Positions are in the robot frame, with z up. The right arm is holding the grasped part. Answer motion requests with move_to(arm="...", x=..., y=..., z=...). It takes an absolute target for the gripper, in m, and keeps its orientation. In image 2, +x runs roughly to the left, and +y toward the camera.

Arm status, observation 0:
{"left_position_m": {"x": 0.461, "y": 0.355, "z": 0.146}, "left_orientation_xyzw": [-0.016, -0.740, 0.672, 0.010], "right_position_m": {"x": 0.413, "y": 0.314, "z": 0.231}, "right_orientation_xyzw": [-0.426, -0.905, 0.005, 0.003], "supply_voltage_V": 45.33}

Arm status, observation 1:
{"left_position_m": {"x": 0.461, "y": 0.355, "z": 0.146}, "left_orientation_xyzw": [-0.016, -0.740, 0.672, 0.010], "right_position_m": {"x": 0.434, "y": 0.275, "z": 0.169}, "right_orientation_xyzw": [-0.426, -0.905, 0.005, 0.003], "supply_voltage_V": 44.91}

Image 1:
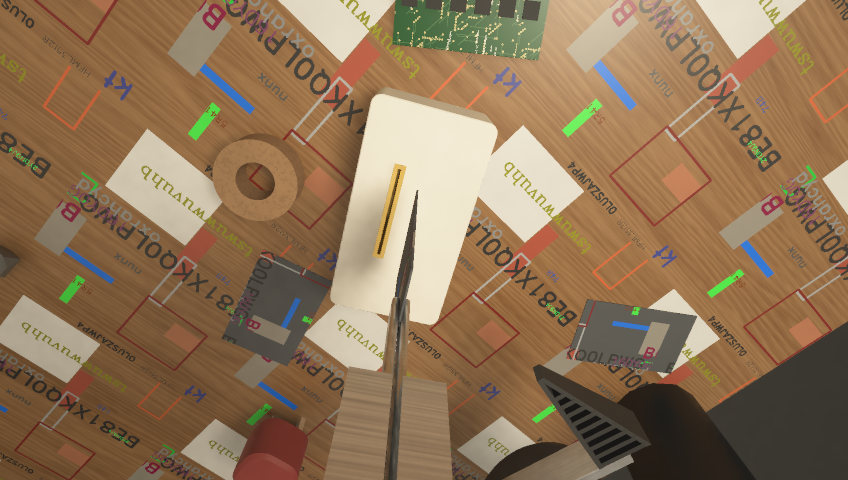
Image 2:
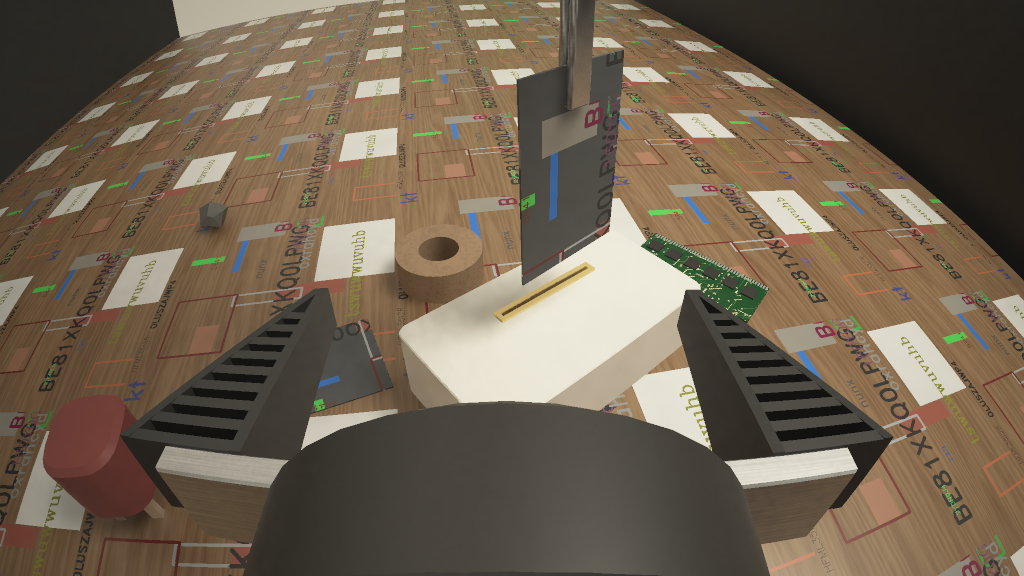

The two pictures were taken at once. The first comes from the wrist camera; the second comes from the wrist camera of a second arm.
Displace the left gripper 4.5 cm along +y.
move_to(arm="left", x=0.461, y=0.400, z=0.146)
